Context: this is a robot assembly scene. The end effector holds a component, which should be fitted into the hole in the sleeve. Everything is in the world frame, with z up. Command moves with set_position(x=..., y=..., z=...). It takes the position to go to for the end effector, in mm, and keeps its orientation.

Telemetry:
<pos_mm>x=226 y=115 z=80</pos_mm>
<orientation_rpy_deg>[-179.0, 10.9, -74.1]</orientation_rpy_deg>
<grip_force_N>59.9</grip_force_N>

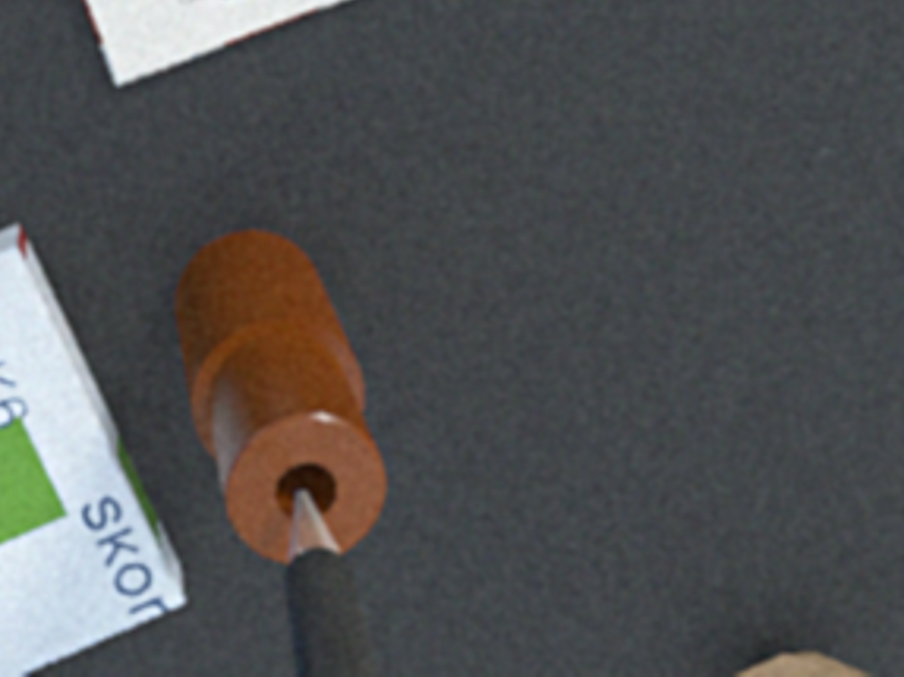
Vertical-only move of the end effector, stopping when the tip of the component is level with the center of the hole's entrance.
set_position(x=226, y=115, z=80)
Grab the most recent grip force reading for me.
59.9 N
